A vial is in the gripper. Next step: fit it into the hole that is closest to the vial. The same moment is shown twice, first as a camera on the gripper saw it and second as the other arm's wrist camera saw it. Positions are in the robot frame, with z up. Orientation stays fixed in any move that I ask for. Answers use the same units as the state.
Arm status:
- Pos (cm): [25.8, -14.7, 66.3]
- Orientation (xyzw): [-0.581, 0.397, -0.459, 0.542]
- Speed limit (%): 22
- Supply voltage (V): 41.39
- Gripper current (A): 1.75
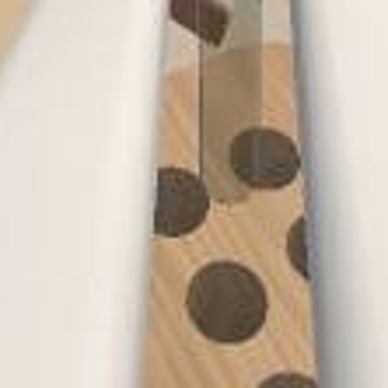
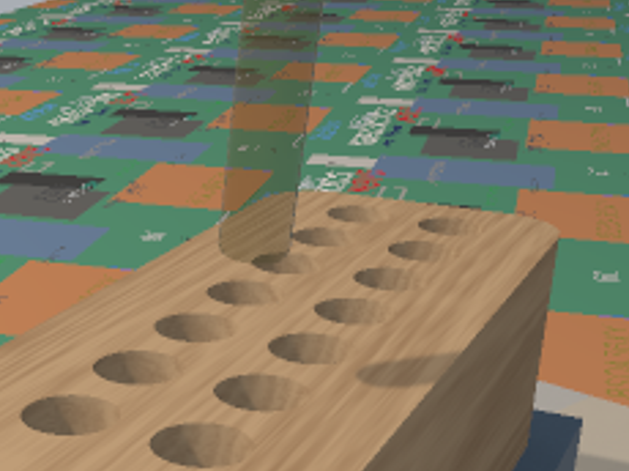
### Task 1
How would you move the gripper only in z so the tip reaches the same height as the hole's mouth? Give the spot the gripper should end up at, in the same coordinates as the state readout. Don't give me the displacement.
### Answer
[25.8, -14.7, 64.5]
